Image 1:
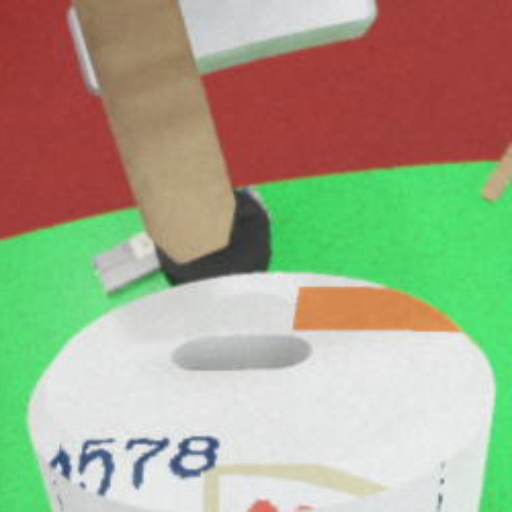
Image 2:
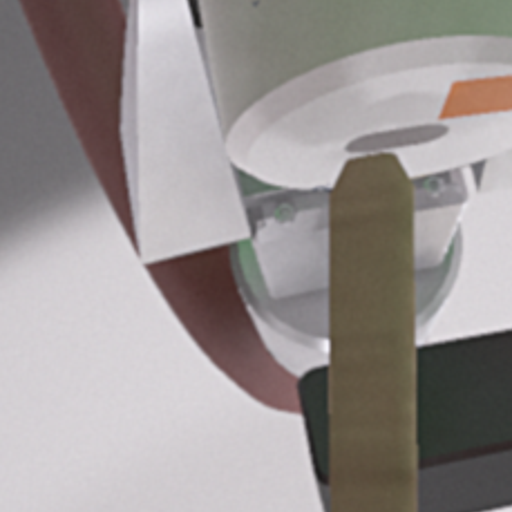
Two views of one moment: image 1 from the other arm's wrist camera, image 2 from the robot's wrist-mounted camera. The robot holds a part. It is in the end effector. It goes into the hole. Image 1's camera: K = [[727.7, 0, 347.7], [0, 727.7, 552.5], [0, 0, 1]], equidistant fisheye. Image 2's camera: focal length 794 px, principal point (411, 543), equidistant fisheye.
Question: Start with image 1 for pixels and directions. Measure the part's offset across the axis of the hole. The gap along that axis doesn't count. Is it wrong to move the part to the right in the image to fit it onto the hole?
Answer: No

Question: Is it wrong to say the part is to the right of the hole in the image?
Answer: Yes

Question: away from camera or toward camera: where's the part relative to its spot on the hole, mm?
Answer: away from camera, 13.4 mm

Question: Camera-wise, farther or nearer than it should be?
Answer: Farther

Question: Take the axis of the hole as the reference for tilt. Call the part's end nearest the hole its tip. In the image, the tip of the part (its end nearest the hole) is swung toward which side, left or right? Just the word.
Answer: right

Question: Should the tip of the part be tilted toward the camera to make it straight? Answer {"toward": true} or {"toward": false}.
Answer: {"toward": false}

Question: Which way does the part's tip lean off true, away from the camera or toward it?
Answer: Toward
